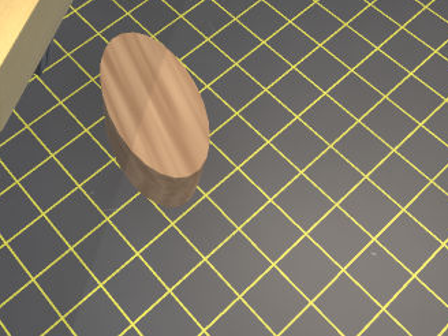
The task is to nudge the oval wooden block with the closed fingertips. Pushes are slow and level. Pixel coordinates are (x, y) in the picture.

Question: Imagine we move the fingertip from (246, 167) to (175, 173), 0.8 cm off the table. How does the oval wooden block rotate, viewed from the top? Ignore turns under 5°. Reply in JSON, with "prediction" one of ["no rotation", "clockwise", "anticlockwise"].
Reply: {"prediction": "clockwise"}
